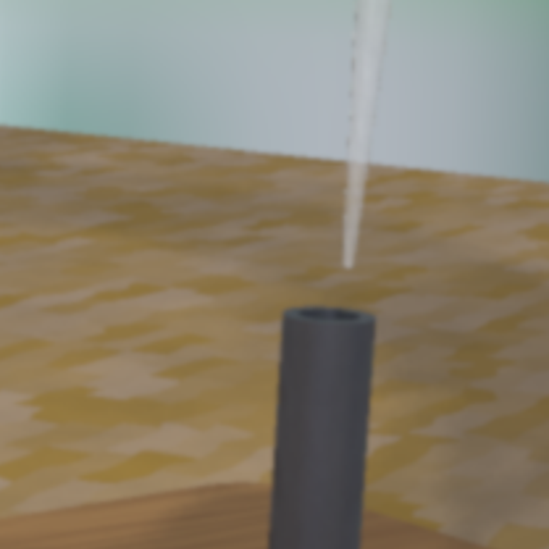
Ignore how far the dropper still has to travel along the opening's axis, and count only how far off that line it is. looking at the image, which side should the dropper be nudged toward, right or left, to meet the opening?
left
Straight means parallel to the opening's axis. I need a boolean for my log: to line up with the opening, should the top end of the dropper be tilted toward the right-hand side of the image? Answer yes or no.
no
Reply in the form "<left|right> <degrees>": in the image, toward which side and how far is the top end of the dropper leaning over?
right 2
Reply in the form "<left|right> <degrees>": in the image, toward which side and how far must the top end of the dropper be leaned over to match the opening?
left 2
